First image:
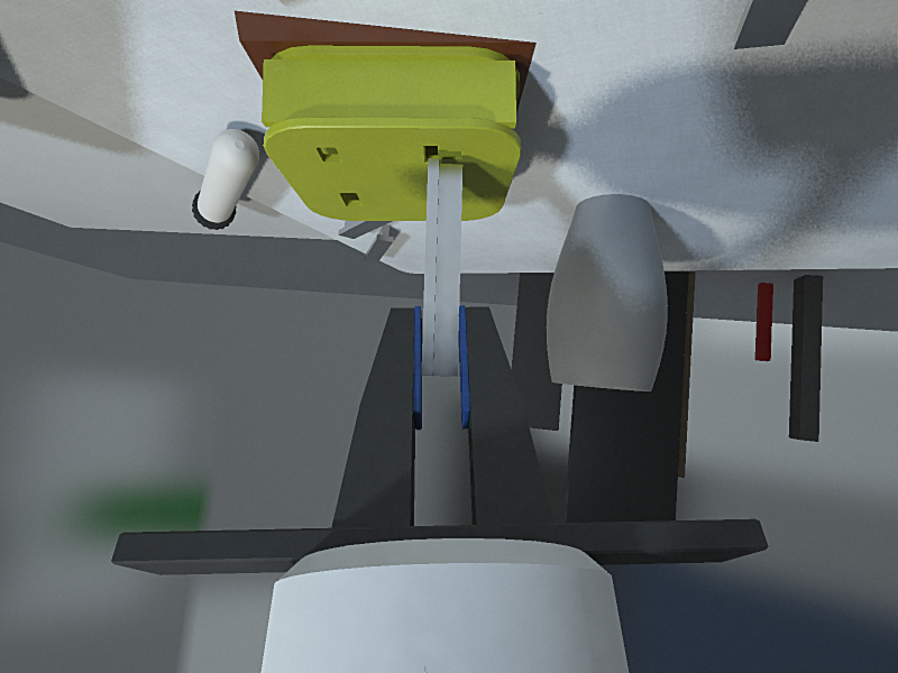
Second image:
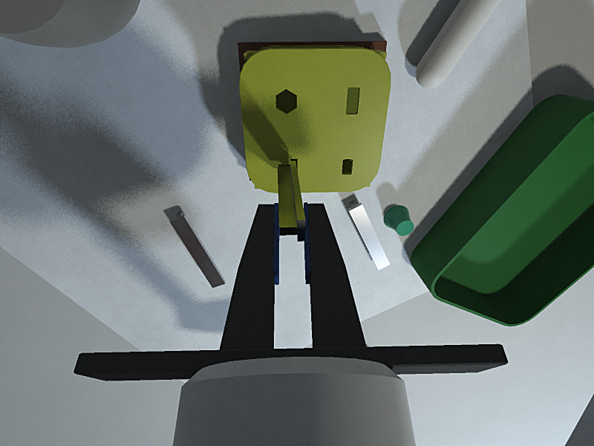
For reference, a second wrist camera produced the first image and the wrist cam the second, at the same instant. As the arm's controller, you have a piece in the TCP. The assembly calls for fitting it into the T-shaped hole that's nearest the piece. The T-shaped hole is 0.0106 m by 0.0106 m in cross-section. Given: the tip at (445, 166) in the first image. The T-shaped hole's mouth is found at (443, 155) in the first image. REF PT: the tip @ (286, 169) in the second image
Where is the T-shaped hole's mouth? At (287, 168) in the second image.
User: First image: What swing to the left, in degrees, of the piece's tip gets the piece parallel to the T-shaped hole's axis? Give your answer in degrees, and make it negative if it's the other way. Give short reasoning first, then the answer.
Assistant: Tip at (445, 166)
50 mm back along its center line: (440, 334)
If it were straight, that would be at (446, 334)
The difference has a component of 5.4 px to the left
At about 3.5 px/mm, that's 5.4 / 3.5 = 1.5 mm
Its rear end leans asin(1.5 / 50) = 2° that way, so its tip points to the right
So: 2
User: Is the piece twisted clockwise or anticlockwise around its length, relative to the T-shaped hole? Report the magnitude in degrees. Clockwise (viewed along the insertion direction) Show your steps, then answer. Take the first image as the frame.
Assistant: Across its tip, its midline runs from (428, 166) to (462, 167)
Matched to the T-shaped hole, that would run from (428, 166) to (462, 167)
So it's rolled about 0°
So: 0°
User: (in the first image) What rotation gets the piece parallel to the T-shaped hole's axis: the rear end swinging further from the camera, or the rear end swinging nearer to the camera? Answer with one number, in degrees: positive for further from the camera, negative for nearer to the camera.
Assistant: 0
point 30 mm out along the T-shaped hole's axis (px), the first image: (443, 254)
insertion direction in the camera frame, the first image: [0.00, -1.00, 0.10]
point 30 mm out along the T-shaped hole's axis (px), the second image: (288, 191)
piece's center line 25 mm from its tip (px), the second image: (288, 189)
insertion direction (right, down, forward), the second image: [-0.03, -0.52, 0.85]
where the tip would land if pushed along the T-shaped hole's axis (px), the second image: (286, 167)
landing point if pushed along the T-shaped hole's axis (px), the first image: (445, 155)
